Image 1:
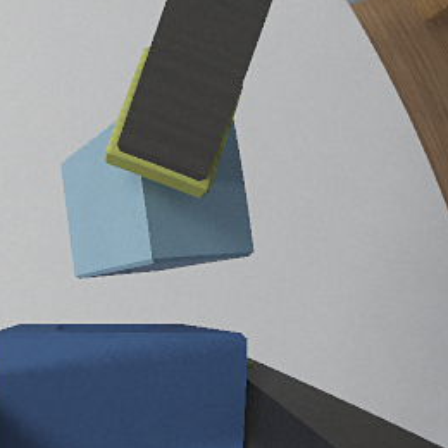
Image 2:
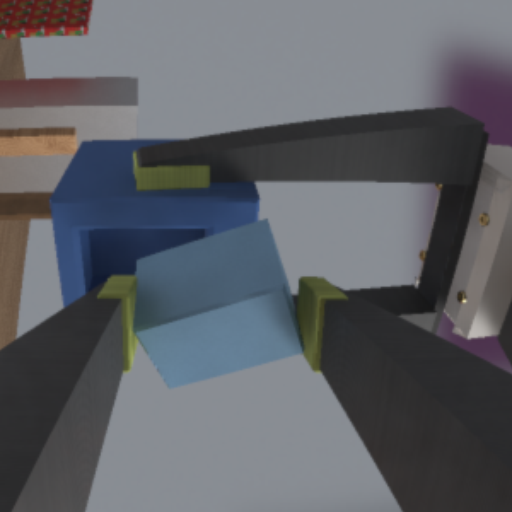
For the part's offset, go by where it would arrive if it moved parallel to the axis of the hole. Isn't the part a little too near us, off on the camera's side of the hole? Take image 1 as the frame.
Yes
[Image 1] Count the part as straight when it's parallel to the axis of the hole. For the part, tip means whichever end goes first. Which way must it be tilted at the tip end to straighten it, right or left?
left
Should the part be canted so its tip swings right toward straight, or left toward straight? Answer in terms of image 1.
Left
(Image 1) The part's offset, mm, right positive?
10.1 mm
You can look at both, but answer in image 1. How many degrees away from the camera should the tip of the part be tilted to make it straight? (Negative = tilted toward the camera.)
-2°
